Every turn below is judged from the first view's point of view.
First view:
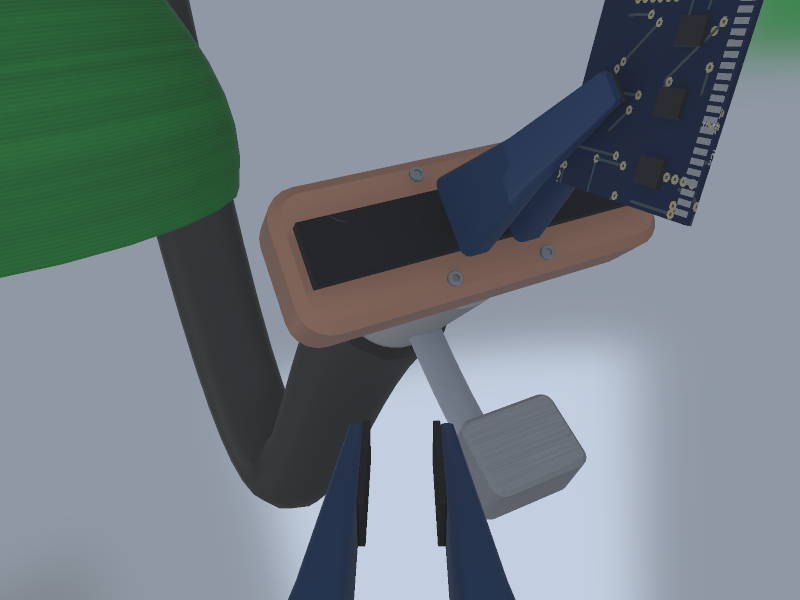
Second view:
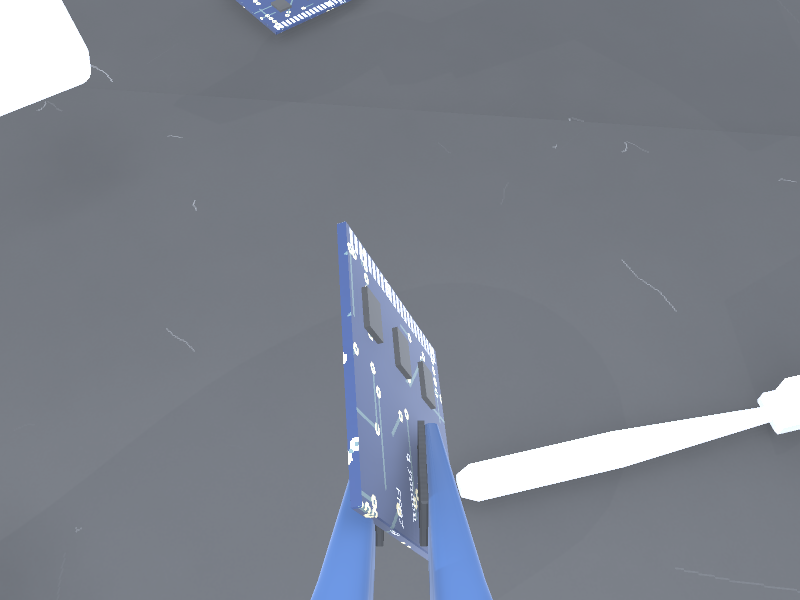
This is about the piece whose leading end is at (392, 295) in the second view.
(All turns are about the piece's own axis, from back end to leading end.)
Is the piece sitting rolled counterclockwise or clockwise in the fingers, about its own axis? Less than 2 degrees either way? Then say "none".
clockwise
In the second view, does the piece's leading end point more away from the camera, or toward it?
away
